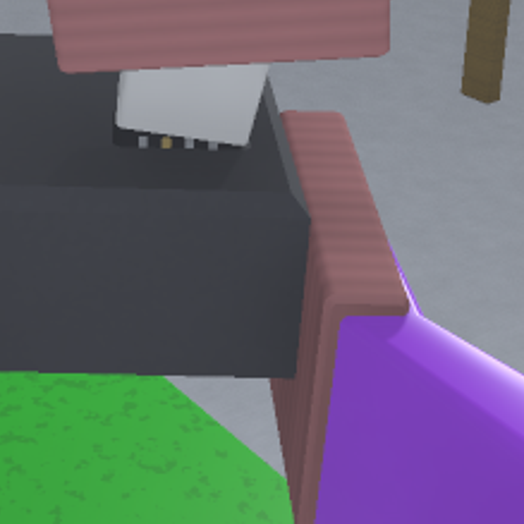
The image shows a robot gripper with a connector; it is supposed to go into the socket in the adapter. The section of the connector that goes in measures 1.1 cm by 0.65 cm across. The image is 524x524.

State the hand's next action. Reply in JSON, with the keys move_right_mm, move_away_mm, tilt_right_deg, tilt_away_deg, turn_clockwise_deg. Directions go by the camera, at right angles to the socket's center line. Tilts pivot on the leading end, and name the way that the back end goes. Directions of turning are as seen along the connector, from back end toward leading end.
{"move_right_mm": -0.1, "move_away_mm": -0.1, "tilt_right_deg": -8, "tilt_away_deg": 16, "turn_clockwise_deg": -2}
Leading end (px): [181, 112]
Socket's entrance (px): [179, 129]
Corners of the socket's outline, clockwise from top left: [112, 109], [242, 112], [251, 150], [112, 146]
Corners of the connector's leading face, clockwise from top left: [119, 77], [244, 95], [247, 149], [114, 129]
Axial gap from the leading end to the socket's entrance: 1.5 mm
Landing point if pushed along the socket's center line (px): [180, 128]
